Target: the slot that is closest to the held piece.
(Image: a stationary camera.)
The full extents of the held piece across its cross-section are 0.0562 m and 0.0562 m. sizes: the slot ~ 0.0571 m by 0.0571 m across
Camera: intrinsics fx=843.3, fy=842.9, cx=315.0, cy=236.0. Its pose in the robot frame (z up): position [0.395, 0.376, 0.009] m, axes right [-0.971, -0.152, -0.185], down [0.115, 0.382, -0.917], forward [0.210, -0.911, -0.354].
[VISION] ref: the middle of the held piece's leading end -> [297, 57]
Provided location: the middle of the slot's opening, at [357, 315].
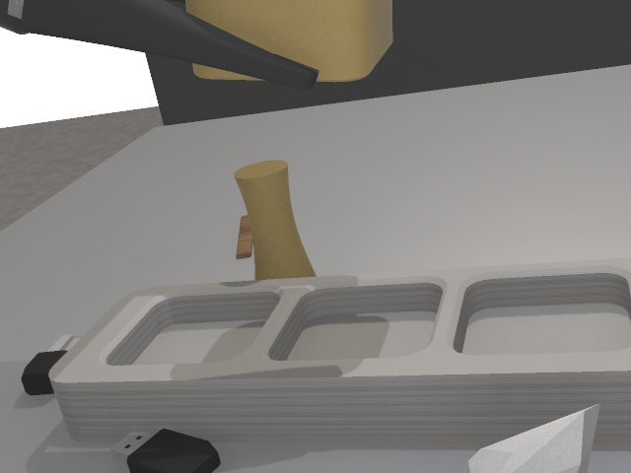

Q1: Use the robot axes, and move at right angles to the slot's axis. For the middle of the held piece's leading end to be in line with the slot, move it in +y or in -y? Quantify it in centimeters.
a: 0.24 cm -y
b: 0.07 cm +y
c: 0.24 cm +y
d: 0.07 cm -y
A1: c
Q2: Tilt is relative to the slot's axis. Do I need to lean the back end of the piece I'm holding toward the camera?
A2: No.
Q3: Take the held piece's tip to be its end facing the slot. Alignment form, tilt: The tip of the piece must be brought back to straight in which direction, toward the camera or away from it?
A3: The tip must be brought back 5° toward the camera.
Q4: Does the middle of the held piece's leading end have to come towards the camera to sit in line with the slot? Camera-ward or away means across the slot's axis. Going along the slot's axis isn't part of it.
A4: Yes
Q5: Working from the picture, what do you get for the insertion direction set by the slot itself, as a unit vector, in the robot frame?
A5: [0.00, 0.00, -1.00]
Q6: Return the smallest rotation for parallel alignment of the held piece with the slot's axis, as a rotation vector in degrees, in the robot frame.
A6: [3, 8, 0]
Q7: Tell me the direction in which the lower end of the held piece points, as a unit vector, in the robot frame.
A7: [0.15, -0.06, -0.99]
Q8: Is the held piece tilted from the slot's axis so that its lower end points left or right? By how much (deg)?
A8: Left, 8 deg
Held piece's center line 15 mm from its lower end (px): [294, 11]
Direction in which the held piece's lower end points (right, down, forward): [0.05, 0.90, 0.44]
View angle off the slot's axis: 63 deg
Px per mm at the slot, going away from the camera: 1.2
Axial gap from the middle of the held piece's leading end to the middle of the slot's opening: 9.46 cm
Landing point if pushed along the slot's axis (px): [347, 313]
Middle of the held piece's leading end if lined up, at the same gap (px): [308, 57]
